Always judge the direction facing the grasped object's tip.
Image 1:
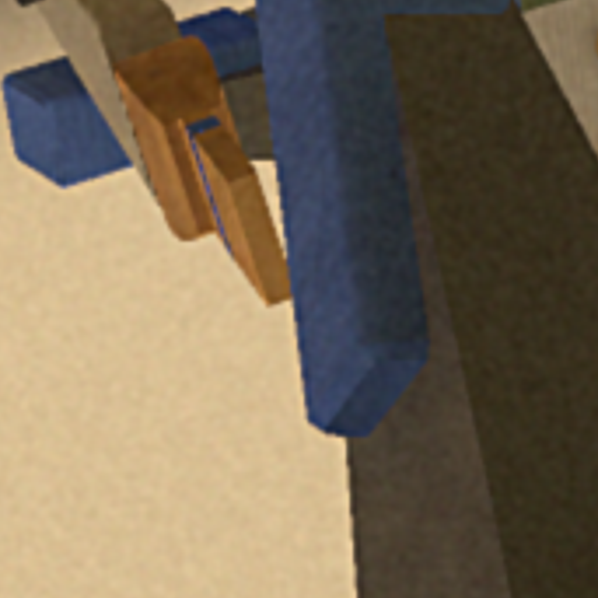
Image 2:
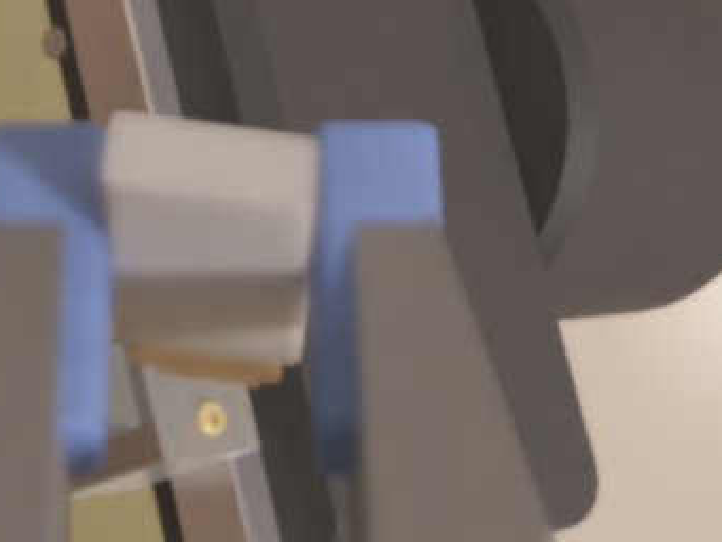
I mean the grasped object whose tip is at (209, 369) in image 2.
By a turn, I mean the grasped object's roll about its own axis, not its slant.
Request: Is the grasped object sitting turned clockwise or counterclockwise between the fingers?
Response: Counterclockwise
